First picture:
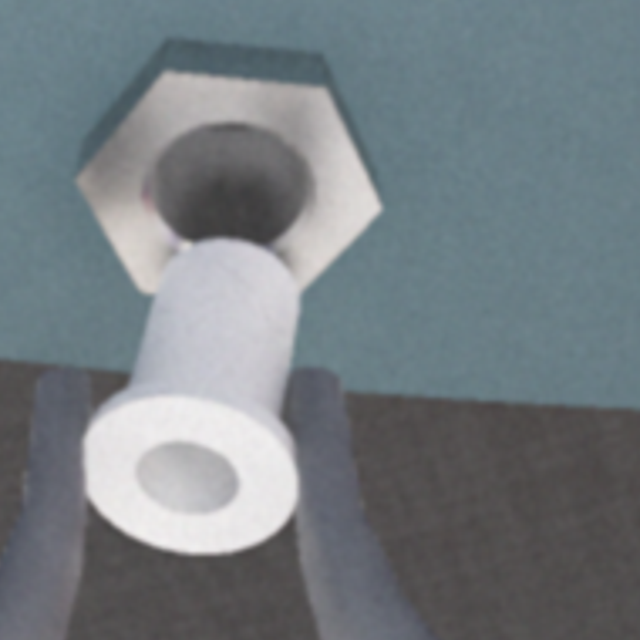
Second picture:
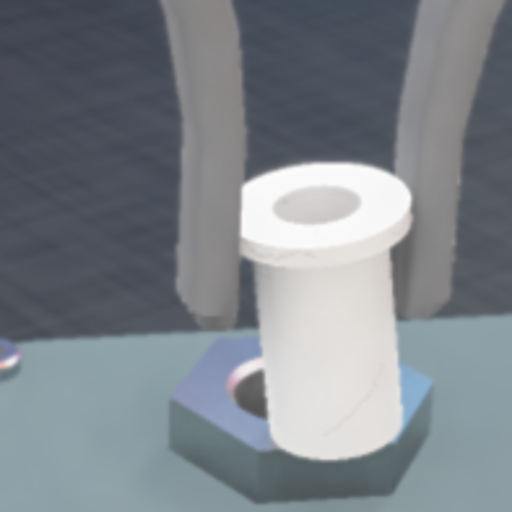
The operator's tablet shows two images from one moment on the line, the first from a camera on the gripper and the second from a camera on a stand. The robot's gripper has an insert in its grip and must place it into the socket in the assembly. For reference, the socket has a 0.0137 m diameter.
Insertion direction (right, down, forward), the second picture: [-0.02, 0.87, 0.49]
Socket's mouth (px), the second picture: (302, 388)
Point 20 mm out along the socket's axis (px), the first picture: (227, 344)
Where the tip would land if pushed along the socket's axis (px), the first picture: (228, 286)
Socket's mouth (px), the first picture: (229, 195)
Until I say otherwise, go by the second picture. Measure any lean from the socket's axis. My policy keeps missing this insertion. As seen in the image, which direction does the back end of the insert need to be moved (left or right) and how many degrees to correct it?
Right, 7 degrees
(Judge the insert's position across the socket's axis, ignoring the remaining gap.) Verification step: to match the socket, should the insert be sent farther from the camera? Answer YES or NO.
YES
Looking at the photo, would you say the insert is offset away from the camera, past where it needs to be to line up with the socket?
No
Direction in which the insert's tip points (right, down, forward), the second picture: [0.11, 0.86, 0.51]
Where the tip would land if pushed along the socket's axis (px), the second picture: (335, 437)
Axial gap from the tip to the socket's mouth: 1.5 mm
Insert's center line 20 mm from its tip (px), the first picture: (194, 449)
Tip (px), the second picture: (336, 424)
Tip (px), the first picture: (228, 296)
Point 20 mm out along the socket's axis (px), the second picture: (312, 204)
